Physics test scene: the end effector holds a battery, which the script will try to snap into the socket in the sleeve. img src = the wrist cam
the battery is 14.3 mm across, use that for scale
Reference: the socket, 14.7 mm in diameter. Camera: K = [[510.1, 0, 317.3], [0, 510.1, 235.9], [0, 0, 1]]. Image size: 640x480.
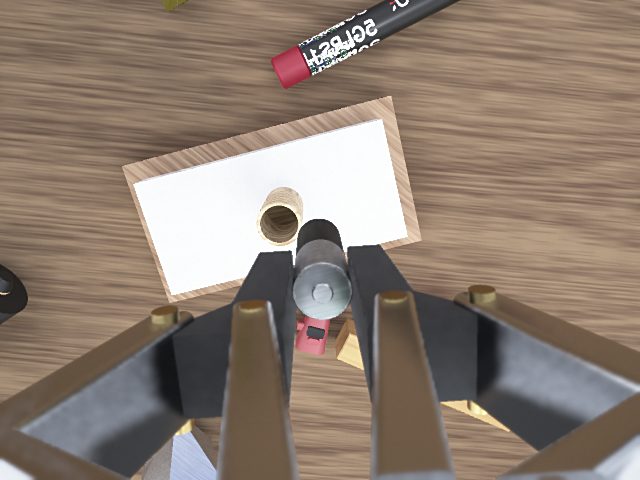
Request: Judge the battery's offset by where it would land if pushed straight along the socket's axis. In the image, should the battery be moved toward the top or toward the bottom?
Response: Bottom
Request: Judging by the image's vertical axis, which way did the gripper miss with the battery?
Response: Up
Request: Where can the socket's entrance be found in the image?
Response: (279, 224)
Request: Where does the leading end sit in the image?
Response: (318, 239)
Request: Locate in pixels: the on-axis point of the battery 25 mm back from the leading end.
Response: (320, 261)
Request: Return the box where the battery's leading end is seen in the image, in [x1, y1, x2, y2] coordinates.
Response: [297, 218, 340, 259]
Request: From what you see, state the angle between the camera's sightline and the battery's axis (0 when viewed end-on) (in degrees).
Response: 14 degrees
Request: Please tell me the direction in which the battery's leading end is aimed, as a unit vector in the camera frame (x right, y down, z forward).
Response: [-0.01, -0.24, 0.97]
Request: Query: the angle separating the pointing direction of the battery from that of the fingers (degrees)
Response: 0 degrees
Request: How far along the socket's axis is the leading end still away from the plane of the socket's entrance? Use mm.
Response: Unclear when looking along the axis: roughly 11 to 32 mm. A side view would help.
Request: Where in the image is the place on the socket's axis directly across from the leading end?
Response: (274, 243)
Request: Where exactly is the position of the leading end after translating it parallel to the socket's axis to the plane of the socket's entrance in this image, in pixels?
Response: (317, 220)
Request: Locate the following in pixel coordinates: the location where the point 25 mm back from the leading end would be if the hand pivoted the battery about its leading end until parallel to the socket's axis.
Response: (320, 261)
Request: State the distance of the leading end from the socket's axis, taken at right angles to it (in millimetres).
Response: 14.8 mm
